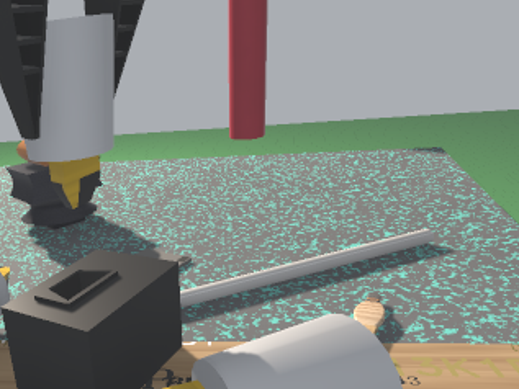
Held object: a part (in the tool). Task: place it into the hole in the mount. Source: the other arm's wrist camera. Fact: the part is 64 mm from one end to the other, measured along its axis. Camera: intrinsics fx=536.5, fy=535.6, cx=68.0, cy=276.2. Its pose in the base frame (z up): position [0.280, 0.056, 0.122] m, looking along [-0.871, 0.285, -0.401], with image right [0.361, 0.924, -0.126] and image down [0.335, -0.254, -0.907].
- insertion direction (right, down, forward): [0.13, 0.91, 0.40]
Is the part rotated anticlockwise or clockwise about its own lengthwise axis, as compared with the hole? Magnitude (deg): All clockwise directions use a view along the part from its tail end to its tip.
0°
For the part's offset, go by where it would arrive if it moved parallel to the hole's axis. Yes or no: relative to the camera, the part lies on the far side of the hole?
Yes
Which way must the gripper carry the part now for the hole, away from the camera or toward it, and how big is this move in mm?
Toward the camera, 21.0 mm.
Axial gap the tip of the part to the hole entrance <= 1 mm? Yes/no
no
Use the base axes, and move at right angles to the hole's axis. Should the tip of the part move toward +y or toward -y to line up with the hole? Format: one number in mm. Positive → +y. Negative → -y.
-10.6
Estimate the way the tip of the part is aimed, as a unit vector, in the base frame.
[0.00, 0.00, -1.00]
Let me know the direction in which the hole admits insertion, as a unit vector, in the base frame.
[0.00, 0.00, -1.00]
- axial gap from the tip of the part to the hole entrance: 23.3 mm
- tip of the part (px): x=77, y=204
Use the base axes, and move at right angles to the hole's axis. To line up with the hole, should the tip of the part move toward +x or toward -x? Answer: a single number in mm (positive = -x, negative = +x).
-18.5
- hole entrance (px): x=77, y=282
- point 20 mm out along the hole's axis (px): x=70, y=231
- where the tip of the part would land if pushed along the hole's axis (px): x=84, y=259
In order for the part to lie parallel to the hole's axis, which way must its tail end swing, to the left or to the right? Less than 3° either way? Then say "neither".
neither
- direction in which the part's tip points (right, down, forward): [0.13, 0.91, 0.40]
